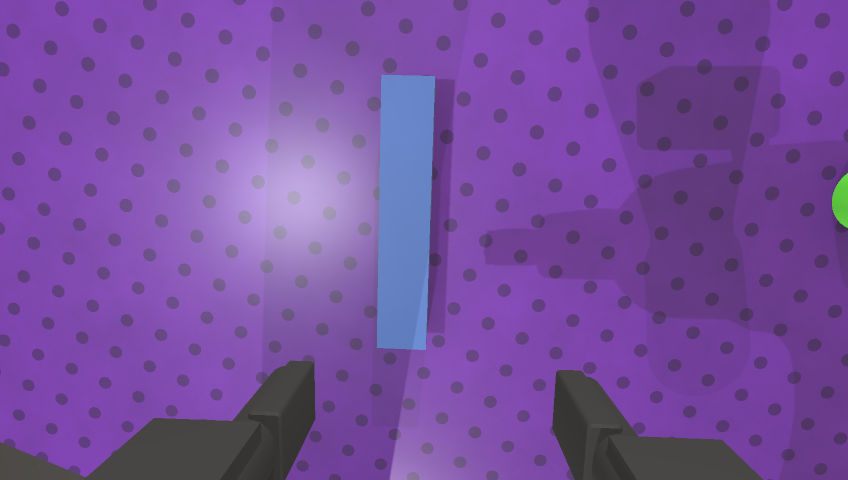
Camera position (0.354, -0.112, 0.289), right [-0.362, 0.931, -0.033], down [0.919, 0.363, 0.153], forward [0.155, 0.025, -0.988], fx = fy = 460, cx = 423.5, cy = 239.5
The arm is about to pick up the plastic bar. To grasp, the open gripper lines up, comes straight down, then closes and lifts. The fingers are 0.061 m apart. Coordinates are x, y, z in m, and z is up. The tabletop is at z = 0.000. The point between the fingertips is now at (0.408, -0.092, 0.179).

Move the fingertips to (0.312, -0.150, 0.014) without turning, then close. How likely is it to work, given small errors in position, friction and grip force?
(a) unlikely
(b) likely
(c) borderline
b
